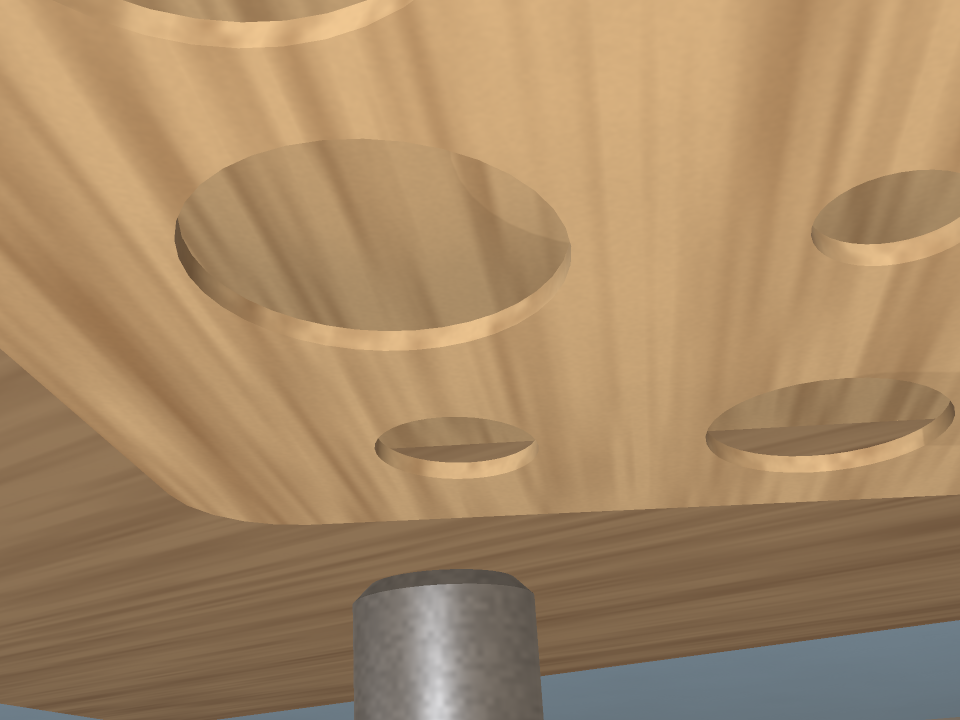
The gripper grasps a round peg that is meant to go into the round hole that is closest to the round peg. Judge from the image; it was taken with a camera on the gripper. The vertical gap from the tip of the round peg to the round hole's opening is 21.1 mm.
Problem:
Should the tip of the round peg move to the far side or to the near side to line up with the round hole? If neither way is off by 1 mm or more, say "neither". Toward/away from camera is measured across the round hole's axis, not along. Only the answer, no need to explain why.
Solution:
Far side

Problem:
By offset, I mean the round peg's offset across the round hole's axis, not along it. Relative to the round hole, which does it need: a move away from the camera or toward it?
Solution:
away

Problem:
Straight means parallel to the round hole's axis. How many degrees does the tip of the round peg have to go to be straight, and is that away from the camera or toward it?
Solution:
5°, away from the camera

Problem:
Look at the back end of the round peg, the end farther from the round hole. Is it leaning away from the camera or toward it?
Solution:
Away

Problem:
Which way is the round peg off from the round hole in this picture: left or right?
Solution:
left

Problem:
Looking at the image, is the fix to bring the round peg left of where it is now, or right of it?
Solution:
The fix is to bring it right.

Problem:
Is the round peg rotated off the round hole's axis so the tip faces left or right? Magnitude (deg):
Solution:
Left, 3 deg

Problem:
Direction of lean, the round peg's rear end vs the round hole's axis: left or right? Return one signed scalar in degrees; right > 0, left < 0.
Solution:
3
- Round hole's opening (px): (456, 449)
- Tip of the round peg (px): (443, 584)
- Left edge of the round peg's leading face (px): (370, 588)
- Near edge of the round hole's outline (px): (457, 416)
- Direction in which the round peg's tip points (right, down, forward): [-0.06, -0.92, 0.38]
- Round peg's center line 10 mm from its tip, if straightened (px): (441, 671)
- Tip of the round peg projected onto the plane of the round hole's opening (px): (445, 418)
